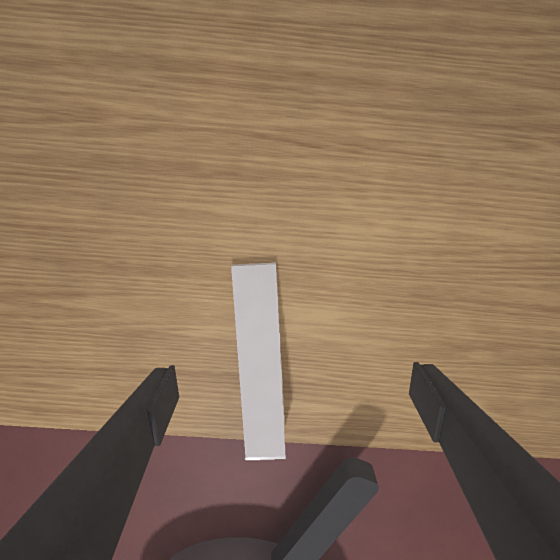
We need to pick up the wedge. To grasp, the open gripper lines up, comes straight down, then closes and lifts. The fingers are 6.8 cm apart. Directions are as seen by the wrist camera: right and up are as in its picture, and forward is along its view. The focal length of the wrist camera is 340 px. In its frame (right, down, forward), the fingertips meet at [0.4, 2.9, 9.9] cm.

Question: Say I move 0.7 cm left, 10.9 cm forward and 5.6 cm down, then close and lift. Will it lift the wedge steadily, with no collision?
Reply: Yes.

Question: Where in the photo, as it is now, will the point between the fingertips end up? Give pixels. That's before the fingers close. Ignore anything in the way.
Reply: [275, 419]

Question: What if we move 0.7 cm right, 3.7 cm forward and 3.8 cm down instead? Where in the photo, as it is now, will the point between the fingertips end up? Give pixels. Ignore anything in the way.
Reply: [308, 445]

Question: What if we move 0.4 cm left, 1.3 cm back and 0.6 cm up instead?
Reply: [279, 369]
